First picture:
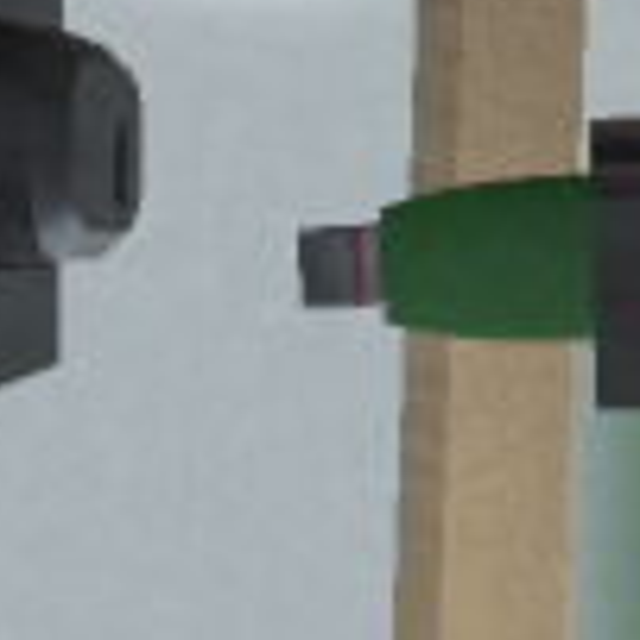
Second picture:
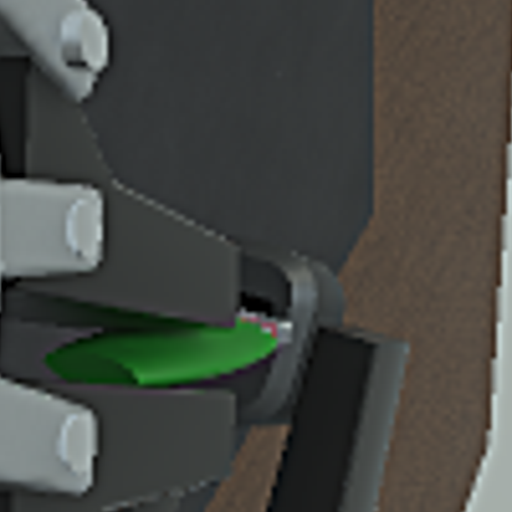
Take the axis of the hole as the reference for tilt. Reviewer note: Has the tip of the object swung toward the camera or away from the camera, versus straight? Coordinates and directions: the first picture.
The tip has swung 11° away from the camera.
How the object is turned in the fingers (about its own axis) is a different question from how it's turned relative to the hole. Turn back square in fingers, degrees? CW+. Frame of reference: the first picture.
-15°
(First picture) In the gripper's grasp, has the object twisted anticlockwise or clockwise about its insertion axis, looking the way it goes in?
Clockwise
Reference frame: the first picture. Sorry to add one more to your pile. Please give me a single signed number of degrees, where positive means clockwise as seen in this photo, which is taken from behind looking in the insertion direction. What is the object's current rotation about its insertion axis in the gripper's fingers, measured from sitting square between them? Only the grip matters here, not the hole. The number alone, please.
15
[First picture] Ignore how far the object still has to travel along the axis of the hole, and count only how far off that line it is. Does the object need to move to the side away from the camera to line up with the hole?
Yes
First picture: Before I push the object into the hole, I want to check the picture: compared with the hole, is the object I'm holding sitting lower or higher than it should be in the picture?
lower
